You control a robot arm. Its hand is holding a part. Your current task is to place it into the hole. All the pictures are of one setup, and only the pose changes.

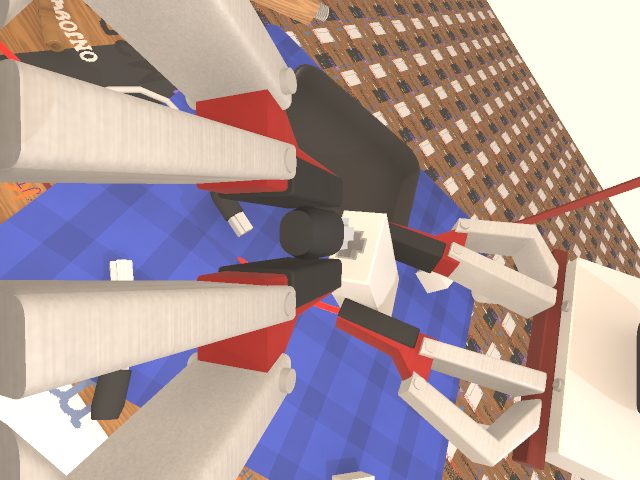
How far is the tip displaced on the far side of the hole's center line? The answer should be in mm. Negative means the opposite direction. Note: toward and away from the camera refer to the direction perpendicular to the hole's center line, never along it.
-1.3

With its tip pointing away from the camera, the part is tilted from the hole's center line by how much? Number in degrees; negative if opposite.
30
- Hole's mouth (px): (349,244)
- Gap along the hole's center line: 11.2 mm

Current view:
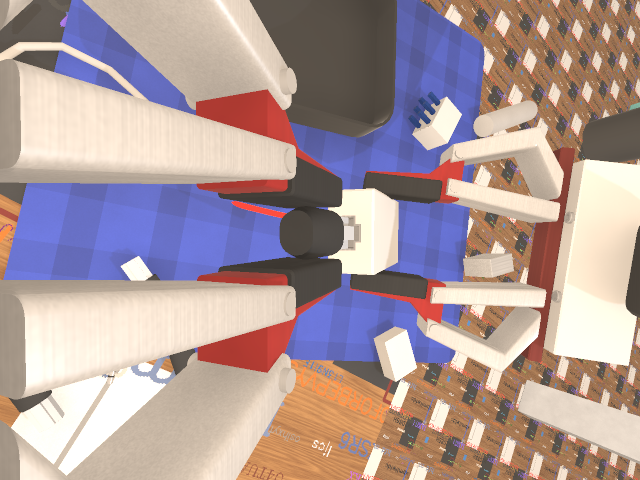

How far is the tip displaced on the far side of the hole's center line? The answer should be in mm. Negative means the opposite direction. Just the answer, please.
0.0

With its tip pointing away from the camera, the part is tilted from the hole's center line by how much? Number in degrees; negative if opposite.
0
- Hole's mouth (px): (344,233)
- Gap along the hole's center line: 5.9 mm
